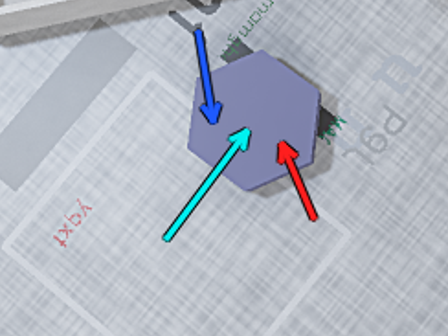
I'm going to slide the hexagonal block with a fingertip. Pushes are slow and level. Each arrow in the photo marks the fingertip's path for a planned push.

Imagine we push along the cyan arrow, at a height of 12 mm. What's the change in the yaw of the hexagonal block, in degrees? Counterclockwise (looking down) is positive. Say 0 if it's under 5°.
0
